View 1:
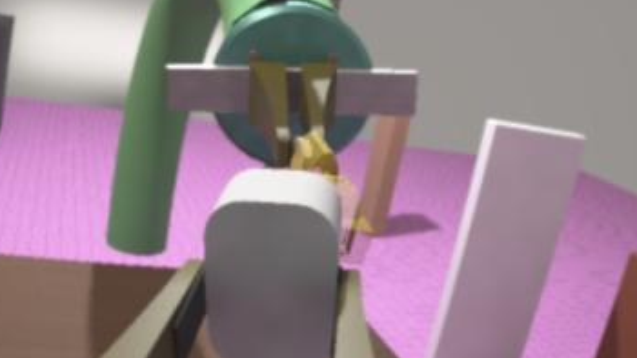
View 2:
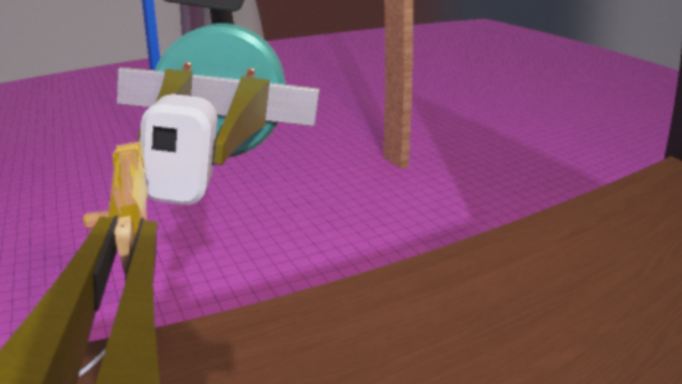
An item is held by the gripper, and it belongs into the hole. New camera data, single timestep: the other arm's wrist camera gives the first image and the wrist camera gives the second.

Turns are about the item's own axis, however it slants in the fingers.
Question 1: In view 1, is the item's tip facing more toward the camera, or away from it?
toward
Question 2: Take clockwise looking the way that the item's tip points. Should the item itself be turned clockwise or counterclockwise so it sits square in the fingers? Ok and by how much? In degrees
12° clockwise
